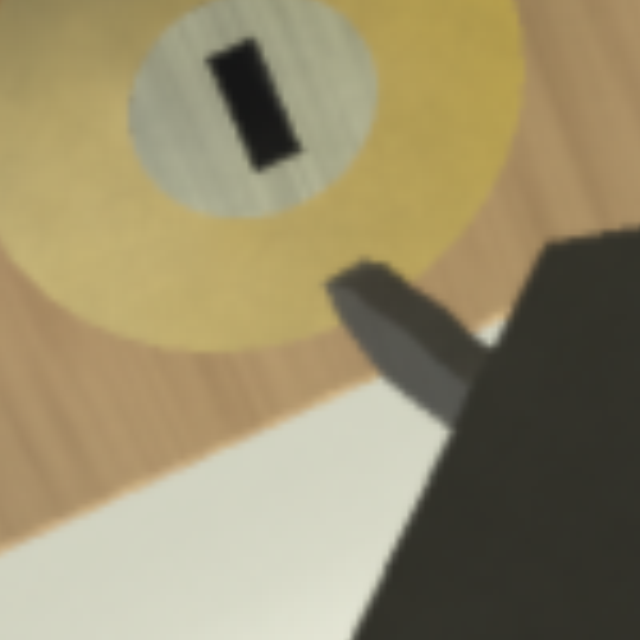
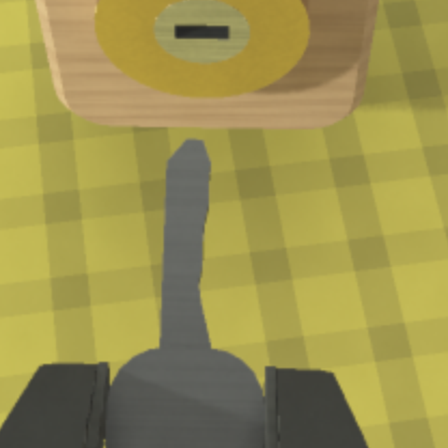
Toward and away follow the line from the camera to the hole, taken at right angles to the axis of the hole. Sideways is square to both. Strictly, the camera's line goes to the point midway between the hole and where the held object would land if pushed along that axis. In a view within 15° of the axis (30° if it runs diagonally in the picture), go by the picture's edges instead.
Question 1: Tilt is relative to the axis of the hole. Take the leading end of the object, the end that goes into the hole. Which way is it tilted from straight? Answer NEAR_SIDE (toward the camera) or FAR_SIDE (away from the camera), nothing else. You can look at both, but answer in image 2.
NEAR_SIDE
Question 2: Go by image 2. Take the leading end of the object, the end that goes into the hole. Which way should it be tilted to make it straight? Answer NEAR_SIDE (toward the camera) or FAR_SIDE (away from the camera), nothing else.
FAR_SIDE
